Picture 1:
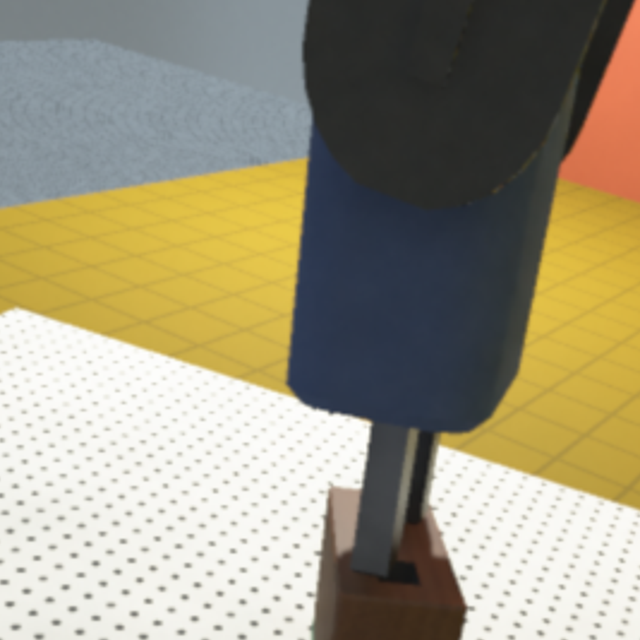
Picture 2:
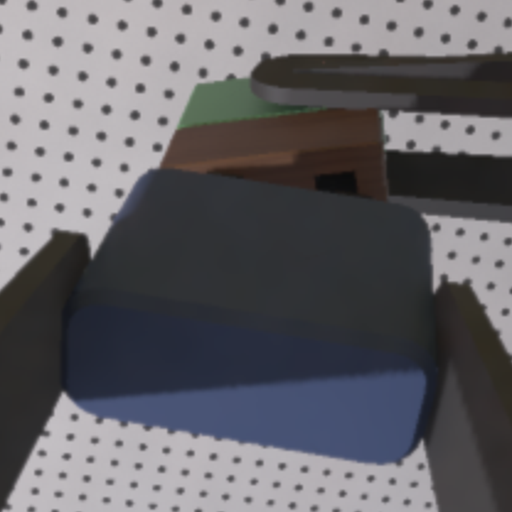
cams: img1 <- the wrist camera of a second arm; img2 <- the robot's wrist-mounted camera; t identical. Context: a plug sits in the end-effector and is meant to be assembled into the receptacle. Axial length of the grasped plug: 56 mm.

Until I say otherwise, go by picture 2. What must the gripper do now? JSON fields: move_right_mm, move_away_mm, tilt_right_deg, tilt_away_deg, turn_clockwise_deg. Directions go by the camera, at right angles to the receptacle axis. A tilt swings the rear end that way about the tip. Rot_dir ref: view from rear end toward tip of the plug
{"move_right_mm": -2.7, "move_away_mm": 0.9, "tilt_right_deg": 2, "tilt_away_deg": 0, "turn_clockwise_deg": -16}
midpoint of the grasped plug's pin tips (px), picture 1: [392, 540]
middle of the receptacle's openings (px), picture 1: [389, 537]
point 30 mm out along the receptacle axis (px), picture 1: [430, 270]
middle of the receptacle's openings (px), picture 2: [272, 192]
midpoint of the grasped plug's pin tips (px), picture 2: [288, 192]
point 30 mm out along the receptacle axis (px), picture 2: [256, 280]
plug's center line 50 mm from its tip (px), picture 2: [248, 357]
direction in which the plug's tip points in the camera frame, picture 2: [0.13, -0.49, 0.86]
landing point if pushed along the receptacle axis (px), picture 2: [288, 190]
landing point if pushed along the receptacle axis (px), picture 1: [391, 545]
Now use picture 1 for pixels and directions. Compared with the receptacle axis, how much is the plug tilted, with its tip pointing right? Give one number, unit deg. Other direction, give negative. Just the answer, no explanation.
-0.2
